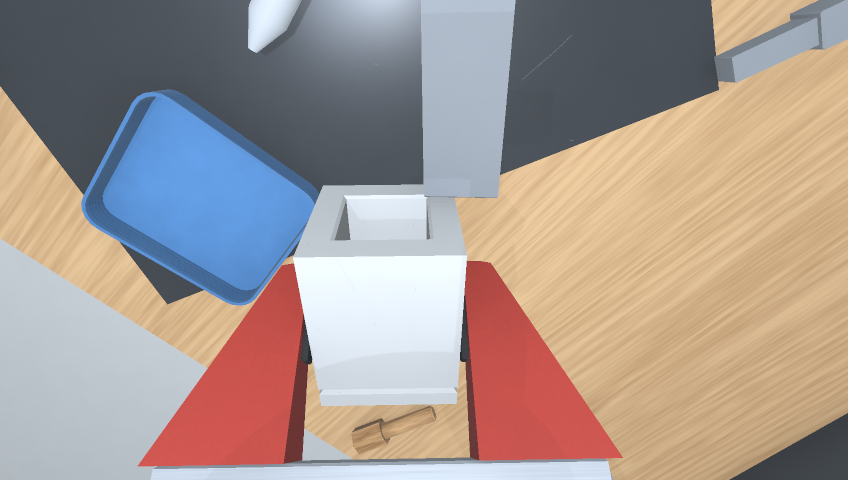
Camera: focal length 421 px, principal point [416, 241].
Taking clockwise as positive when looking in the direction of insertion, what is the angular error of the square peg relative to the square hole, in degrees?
6°

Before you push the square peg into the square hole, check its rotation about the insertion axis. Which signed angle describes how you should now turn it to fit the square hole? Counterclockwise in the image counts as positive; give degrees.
+6°

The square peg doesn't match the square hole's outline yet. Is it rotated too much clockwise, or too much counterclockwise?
It's rotated too much clockwise.

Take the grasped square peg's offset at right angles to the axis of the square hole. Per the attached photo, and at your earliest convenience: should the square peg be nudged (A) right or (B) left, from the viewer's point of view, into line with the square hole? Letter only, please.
B

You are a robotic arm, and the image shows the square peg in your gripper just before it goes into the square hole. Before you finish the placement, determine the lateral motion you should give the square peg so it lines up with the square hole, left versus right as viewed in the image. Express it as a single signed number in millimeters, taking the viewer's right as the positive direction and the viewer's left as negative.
-18 mm

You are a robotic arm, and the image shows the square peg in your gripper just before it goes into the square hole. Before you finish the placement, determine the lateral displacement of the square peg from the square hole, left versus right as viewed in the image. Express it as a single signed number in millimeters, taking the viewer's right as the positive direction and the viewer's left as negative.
+18 mm

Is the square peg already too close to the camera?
No
